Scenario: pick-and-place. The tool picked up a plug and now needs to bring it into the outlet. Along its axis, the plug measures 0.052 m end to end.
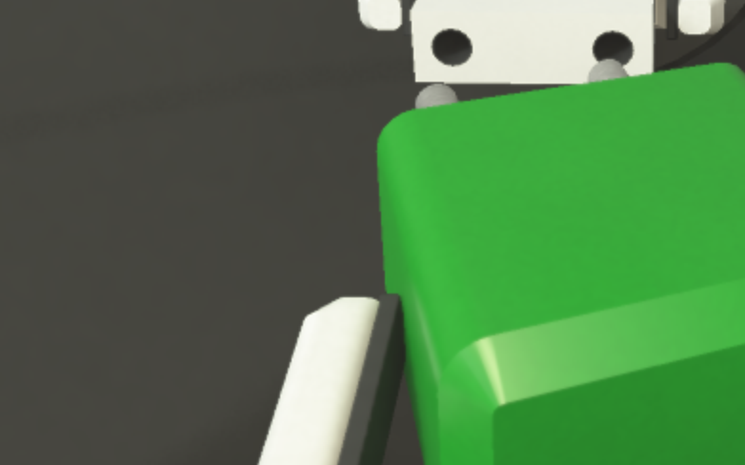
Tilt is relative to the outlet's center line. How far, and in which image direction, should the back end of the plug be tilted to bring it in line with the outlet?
21° to the left
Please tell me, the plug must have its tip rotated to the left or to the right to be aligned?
To the right.
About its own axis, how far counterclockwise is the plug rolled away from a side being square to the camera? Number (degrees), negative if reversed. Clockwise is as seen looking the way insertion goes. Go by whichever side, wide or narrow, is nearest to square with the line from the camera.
-23
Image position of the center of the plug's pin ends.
[522, 87]
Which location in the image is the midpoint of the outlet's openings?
[532, 48]
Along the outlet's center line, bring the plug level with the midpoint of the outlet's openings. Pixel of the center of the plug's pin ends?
[533, 48]
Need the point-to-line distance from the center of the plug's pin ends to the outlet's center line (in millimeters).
0 mm
